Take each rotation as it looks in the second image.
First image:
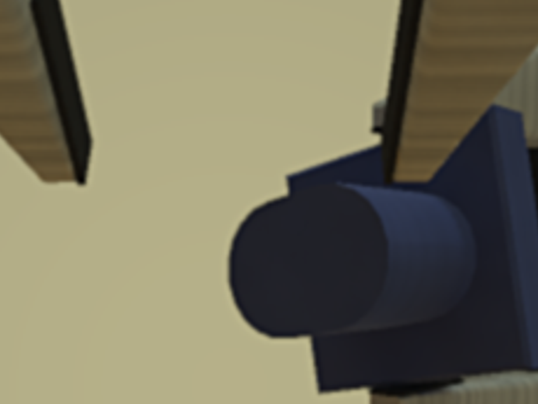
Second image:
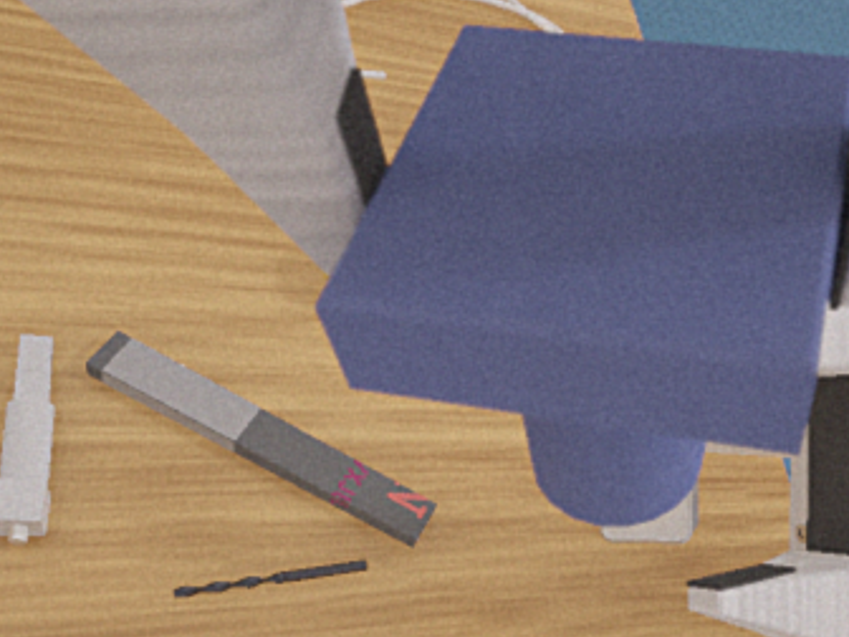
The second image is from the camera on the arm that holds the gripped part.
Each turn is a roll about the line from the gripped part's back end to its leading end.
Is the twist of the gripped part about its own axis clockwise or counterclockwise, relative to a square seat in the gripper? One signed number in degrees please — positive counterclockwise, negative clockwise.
-10
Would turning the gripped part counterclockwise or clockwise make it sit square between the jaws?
counterclockwise
